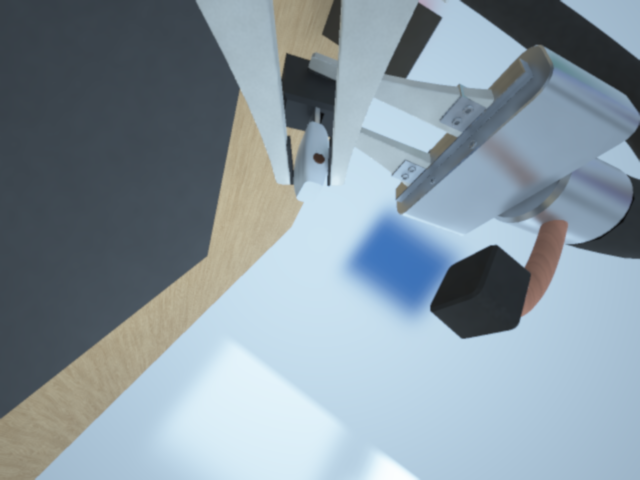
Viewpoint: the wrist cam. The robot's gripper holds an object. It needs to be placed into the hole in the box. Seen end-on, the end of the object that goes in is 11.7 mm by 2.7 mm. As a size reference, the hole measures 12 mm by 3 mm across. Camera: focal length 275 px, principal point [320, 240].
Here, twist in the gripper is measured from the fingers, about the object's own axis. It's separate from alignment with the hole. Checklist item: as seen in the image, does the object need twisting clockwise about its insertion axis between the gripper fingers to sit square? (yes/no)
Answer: No

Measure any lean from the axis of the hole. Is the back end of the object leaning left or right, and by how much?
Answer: Left, 3°

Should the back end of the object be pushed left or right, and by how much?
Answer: Right, 3°

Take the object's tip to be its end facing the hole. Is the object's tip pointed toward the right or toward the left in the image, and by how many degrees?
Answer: Toward the right, 3°

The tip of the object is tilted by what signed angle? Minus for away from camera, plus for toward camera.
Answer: -2°

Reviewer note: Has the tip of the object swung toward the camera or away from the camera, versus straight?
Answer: The tip has swung 2° away from the camera.

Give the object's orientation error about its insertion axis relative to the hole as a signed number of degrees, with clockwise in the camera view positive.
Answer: 6°

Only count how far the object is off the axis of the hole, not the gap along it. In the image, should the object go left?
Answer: No

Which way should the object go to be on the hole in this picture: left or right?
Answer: right

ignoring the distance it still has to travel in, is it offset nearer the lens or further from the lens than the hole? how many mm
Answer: nearer the lens, 4.8 mm
